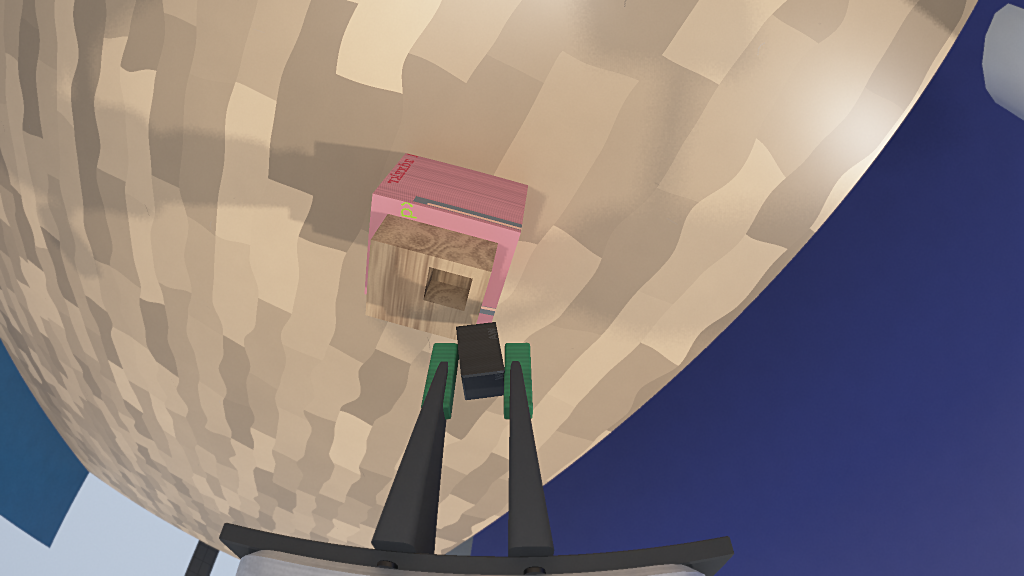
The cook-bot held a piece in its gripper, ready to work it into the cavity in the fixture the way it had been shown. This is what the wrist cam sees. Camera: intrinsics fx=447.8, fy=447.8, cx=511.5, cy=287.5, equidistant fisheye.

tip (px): [477, 336]
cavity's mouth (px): [447, 289]
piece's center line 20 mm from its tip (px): [482, 376]
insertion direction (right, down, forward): [0.10, -0.61, 0.79]
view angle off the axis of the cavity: 40 degrees
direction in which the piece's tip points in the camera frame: [-0.16, -0.66, 0.73]
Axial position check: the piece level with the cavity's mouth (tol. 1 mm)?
no
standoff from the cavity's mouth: 13 mm
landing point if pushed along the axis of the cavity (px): [481, 314]
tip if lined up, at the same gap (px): [440, 310]
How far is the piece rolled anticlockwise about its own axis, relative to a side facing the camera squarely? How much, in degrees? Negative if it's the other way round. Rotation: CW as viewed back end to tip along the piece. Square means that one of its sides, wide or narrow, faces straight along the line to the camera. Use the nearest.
-1
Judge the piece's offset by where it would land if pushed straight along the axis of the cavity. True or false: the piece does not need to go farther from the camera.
True
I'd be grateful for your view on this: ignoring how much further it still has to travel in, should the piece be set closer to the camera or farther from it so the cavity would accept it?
closer
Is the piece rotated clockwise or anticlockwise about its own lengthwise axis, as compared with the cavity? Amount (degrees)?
anticlockwise, 16 degrees
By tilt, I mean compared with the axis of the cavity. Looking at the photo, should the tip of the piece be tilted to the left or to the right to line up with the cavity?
To the right.
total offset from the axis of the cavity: 18 mm
